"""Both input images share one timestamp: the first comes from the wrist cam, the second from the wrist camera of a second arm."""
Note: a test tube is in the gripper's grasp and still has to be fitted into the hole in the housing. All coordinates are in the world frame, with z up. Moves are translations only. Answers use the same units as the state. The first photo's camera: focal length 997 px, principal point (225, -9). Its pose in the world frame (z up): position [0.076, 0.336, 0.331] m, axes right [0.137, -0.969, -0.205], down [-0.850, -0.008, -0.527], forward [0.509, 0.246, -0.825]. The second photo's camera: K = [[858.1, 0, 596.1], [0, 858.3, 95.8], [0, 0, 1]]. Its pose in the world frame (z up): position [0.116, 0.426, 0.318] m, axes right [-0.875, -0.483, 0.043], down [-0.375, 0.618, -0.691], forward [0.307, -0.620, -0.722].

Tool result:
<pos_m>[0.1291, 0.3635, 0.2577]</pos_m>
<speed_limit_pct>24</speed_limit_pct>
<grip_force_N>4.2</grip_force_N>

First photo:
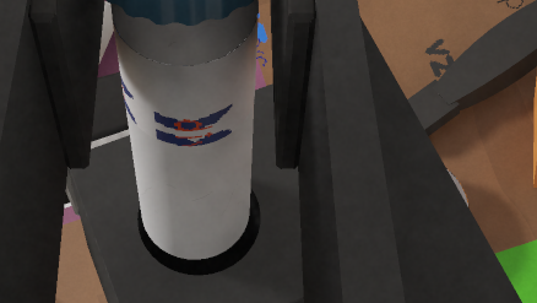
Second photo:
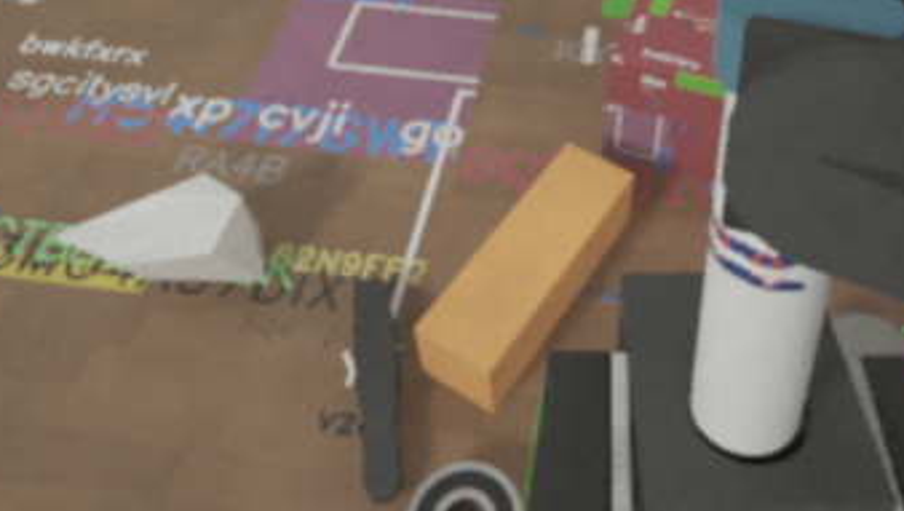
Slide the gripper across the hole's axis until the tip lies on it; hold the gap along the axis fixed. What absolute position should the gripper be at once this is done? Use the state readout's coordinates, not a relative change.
[0.1285, 0.3630, 0.2577]
